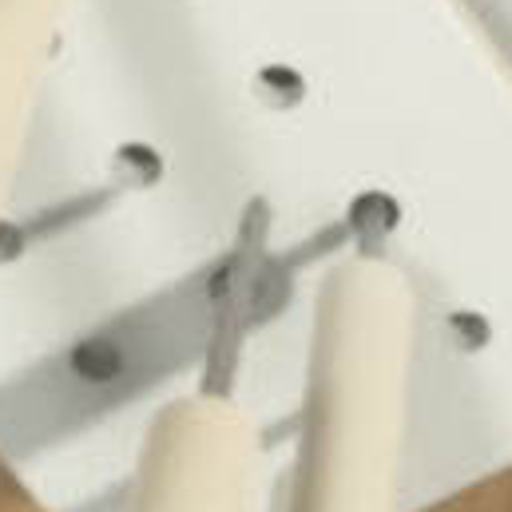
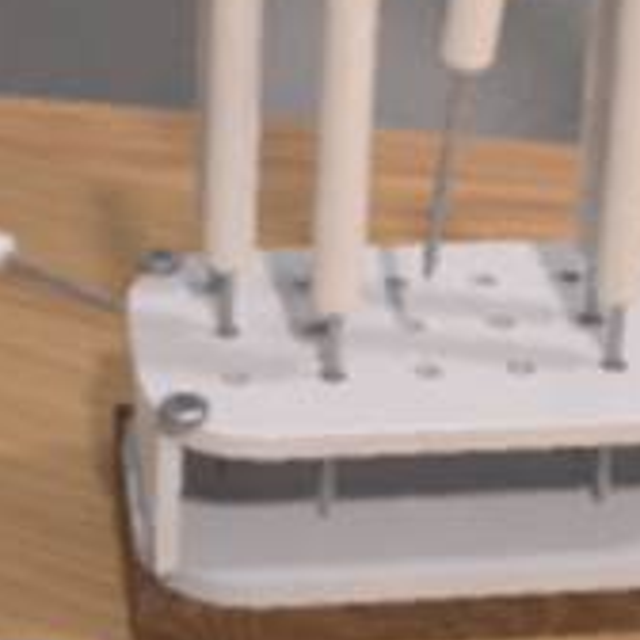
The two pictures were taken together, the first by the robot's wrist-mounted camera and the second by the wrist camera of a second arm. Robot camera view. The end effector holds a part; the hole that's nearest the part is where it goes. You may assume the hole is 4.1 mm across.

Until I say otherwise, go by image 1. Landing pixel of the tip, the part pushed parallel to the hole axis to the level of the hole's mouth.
(278, 99)
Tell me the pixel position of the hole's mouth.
(278, 88)
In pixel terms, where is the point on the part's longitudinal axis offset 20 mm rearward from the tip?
(230, 329)
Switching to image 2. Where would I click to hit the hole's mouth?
(427, 371)
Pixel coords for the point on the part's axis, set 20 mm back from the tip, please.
(448, 153)
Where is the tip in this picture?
(425, 283)
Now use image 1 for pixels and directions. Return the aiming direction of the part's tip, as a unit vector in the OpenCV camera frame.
[-0.01, -0.36, 0.93]
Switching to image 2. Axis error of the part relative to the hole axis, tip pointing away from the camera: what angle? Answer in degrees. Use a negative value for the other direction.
1
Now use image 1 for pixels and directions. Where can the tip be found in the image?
(262, 193)
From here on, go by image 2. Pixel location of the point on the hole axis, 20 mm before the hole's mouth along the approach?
(435, 241)
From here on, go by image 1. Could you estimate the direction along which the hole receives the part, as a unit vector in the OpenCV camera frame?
[-0.02, -0.45, 0.89]
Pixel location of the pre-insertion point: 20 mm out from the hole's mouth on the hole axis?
(253, 232)
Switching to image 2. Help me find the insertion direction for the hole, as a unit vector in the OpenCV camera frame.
[-0.05, 0.95, 0.31]
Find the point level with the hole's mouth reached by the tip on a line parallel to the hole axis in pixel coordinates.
(420, 369)
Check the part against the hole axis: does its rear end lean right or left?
Right
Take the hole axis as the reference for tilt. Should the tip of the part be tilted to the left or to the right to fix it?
The tip should be tilted to the right.
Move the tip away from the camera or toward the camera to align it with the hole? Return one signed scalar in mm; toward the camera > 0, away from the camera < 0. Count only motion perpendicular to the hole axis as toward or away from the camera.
0.4
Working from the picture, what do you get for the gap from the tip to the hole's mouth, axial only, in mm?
13.4
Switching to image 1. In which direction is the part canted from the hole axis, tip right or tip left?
Right
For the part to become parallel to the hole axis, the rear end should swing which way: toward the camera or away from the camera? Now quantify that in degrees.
6 degrees away
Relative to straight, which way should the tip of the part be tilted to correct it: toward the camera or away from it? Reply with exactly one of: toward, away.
toward
